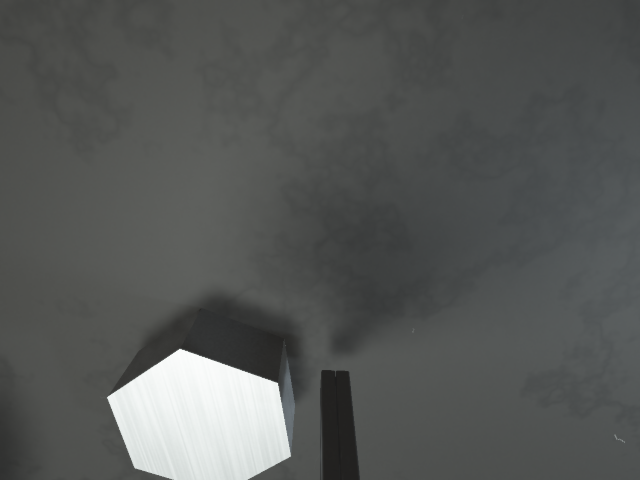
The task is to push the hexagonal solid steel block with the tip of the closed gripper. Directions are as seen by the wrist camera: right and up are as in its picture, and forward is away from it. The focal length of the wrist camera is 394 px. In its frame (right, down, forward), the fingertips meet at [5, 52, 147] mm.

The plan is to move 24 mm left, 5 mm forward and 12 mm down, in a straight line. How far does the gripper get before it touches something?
About 14 mm

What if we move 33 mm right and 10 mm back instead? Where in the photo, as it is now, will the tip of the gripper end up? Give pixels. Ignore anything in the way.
[430, 389]

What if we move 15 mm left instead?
[293, 379]

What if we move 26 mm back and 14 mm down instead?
[337, 454]

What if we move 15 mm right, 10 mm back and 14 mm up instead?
[379, 350]

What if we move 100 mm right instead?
[601, 379]
